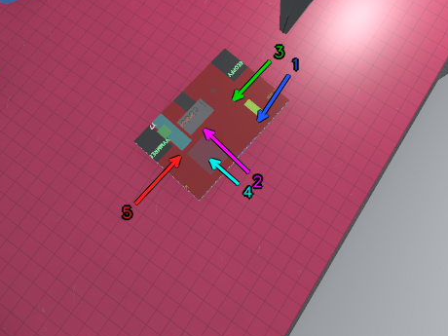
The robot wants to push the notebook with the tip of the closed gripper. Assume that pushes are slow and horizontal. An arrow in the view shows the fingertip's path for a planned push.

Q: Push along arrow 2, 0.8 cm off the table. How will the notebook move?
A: It slides, and turns clockwise by about 10° (seen from above).
